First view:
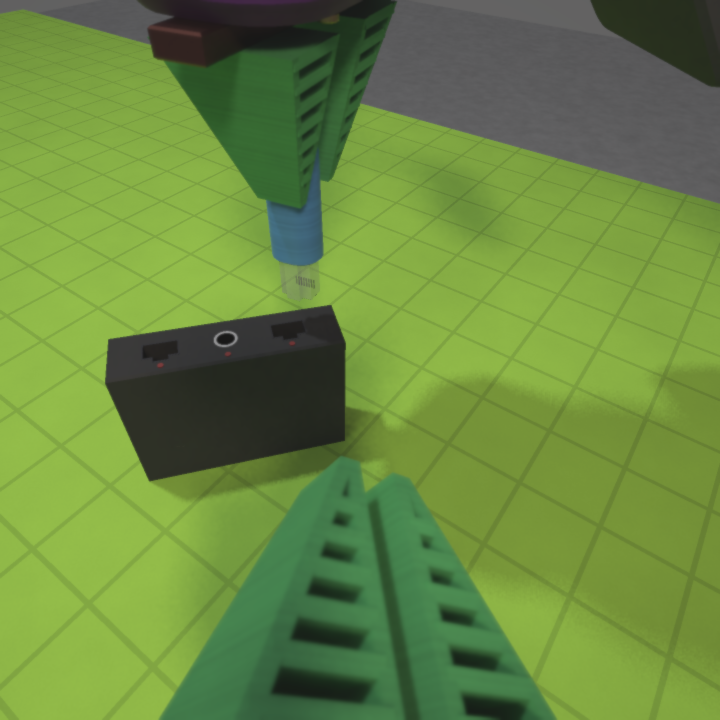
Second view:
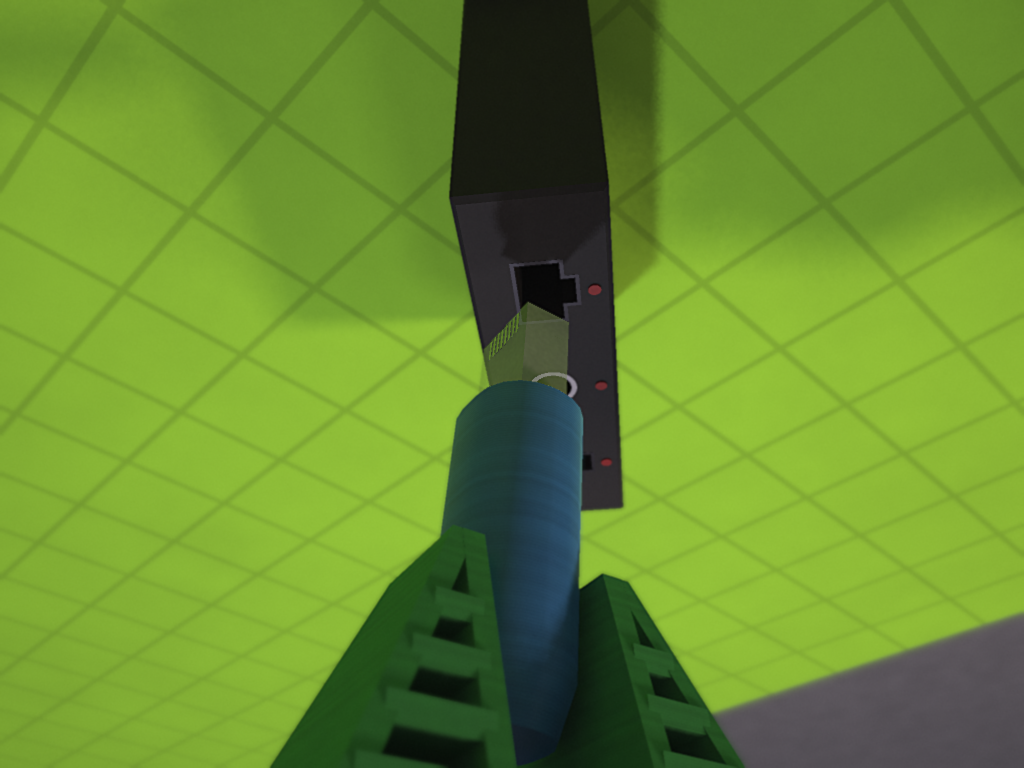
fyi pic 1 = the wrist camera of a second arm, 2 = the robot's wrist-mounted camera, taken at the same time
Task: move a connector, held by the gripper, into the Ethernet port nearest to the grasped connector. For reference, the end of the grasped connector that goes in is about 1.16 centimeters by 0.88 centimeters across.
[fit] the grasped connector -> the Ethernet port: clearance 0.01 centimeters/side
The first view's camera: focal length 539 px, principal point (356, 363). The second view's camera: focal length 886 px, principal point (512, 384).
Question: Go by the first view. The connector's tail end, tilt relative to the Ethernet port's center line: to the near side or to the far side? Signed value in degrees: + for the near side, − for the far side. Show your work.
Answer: Tip at (301, 292)
30 mm back along its center line: (294, 212)
If it were straight, that would be at (296, 215)
The difference has a component of 3.3 px to the far side
At about 1.61 px/mm, that's 3.3 / 1.61 = 2.0 mm
Its tail end leans asin(2.0 / 30) = 4° that way, so its tip points to the near side
Answer: -4
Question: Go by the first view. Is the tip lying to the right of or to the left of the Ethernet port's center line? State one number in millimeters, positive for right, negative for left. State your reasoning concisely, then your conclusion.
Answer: Tip at (301, 292), Ethernet port at (288, 328)
Gap along the axis ≈ 14.5 mm
Pushed straight in, it lands at (303, 323)
Its miss has a component of 15.6 px right
Scale that way ≈ 2.71 px/mm
Offset = 15.6 / 2.71 = 5.8 mm
Answer: 5.8
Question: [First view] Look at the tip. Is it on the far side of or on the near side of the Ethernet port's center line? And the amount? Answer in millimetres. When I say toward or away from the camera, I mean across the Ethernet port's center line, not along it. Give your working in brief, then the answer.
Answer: The first view: tip at (301, 292), Ethernet port at (288, 328)
The second view: tip at (525, 334), Ethernet port at (540, 293)
Let g be the gap along the axis, d the offset away from the first view's camera, and s the offset to the right in the first view
s ≈ 5.8 mm
In the first view it looks 12.6 mm out along the axis: 0.76 g + 0.65 d - 0.01 s = 12.6
In the second view it looks -2.2 mm across the axis (right is positive): -1.0 d + 0.06 s = -2.2
Solving: g = 14.5 mm, d = 2.5 mm
Answer: Far side, 2.5 mm
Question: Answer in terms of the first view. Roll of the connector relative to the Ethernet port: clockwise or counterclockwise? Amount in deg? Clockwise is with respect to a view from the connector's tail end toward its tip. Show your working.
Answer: Across its tip, its midline runs from (287, 288) to (315, 295)
Matched to the Ethernet port, that would run from (285, 294) to (317, 289)
So it's rolled about 39° clockwise
Answer: Clockwise, 39 degrees
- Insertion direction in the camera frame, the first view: [-0.02, 0.71, 0.70]
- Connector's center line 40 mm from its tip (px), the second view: (504, 600)
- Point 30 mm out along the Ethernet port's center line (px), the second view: (544, 449)
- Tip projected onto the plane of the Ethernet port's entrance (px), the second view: (524, 264)
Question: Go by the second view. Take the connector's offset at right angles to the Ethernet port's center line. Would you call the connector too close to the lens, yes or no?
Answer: Yes
